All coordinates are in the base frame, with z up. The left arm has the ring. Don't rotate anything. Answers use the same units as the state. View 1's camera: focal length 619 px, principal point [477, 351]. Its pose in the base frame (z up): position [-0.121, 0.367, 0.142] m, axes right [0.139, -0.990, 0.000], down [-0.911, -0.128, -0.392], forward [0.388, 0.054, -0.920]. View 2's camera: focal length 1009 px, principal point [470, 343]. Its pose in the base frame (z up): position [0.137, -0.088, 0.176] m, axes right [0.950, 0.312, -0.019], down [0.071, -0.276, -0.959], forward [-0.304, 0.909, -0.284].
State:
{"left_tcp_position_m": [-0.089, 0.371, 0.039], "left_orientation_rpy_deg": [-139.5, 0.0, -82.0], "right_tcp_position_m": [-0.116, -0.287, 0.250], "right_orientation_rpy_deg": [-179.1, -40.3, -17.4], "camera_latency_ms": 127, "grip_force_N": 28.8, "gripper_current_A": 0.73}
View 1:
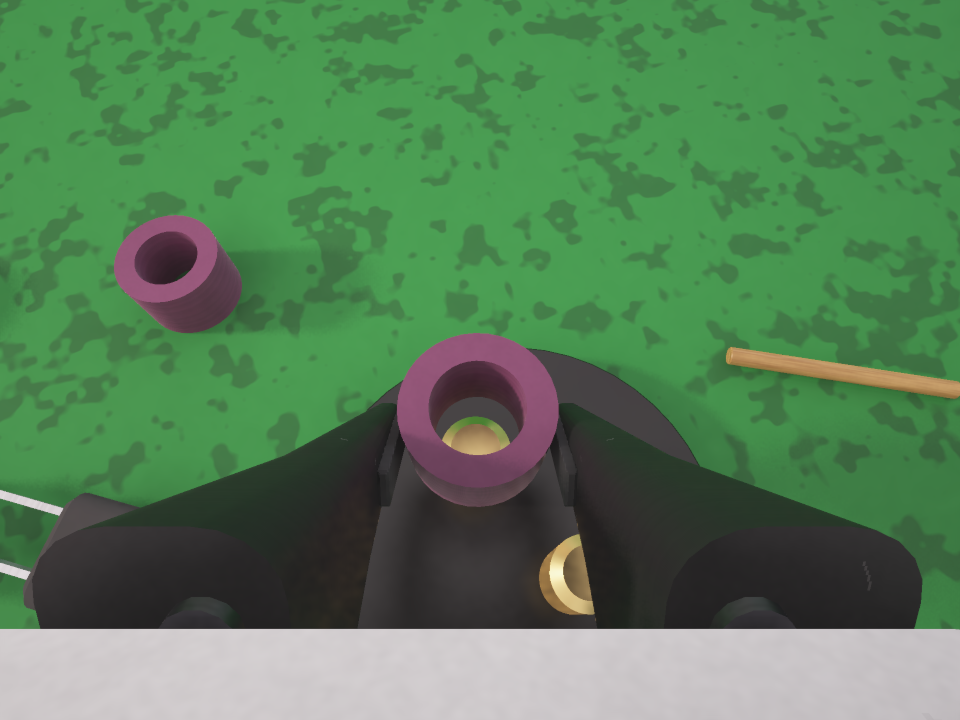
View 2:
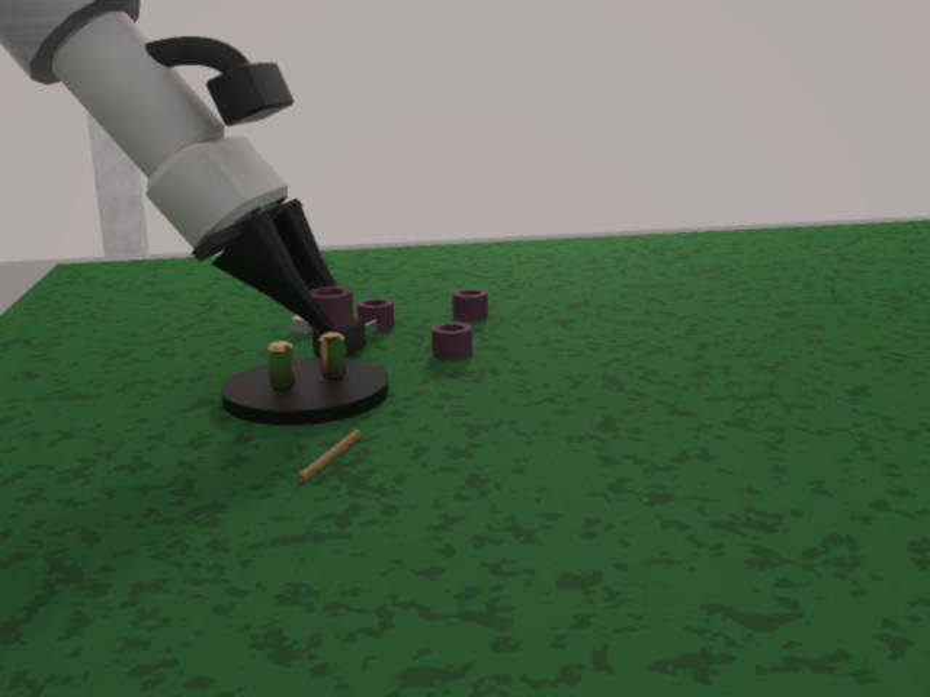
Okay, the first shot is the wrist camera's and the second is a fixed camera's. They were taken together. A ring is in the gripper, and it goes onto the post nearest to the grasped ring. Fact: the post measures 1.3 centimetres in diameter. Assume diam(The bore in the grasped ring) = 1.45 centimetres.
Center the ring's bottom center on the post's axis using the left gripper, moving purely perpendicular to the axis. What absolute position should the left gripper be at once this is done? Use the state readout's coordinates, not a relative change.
[-0.089, 0.371, 0.039]
